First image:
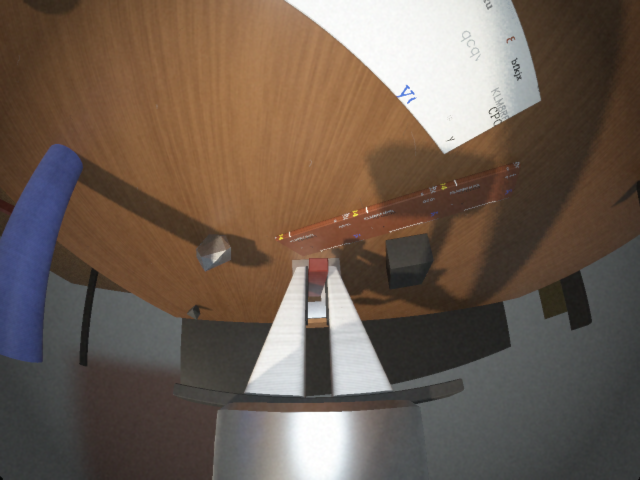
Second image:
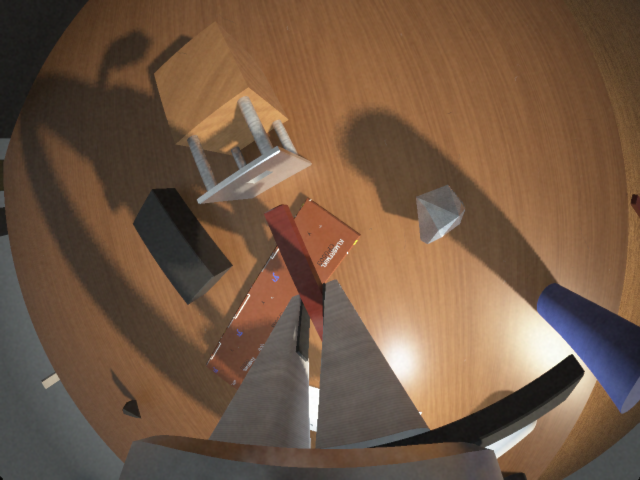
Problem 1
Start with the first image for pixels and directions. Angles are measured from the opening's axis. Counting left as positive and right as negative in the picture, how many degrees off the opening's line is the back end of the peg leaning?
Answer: -2°
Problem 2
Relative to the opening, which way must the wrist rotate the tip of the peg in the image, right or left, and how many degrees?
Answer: Right, 2 degrees
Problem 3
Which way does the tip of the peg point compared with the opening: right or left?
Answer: Left
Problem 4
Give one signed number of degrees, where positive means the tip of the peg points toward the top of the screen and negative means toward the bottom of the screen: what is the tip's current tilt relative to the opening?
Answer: 3
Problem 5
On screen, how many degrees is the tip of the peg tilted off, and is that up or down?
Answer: 3°, up
